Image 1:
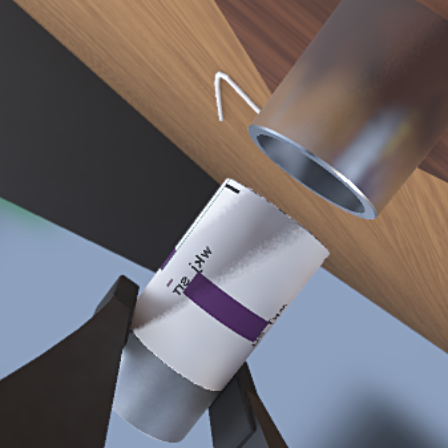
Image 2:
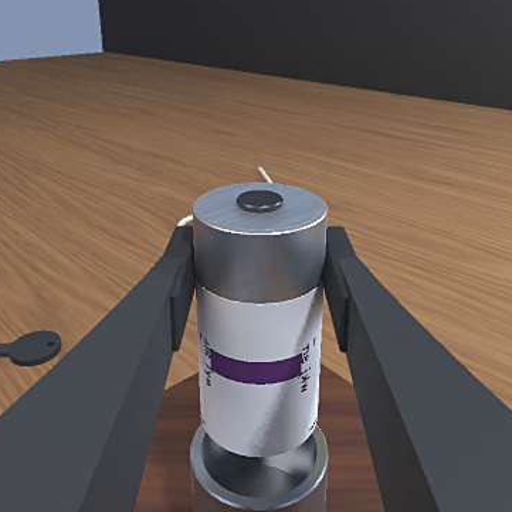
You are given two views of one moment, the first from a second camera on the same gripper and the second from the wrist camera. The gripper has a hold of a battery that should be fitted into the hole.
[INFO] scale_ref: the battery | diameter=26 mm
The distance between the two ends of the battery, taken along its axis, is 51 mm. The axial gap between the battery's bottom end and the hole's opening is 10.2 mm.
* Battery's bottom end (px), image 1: (278, 214)
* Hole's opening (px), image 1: (309, 174)
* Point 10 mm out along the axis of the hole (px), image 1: (278, 214)
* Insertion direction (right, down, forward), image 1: [0.59, -0.80, -0.12]
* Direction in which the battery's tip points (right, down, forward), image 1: [0.59, -0.80, -0.12]
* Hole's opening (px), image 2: (259, 446)
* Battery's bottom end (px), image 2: (259, 410)
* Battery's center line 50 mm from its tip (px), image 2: (259, 204)
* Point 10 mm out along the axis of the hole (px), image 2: (259, 411)
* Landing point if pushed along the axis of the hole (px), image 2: (259, 446)
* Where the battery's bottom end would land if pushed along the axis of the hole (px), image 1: (309, 174)
